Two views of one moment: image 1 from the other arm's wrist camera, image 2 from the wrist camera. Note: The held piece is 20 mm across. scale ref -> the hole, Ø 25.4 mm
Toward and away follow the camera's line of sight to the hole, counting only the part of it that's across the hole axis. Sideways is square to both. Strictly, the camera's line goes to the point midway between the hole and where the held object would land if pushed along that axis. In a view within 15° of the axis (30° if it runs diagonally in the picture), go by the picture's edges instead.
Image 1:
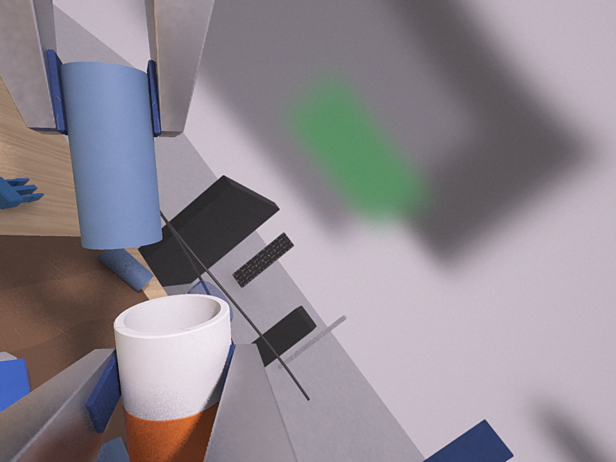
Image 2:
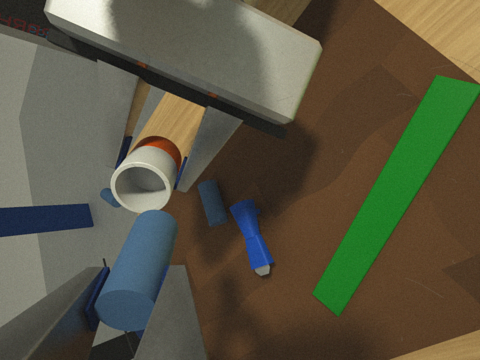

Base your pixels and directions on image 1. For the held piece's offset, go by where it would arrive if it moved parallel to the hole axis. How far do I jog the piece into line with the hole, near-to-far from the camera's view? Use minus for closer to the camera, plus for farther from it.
-9.3 mm

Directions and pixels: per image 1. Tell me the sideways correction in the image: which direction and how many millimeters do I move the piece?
Right, 11.1 mm
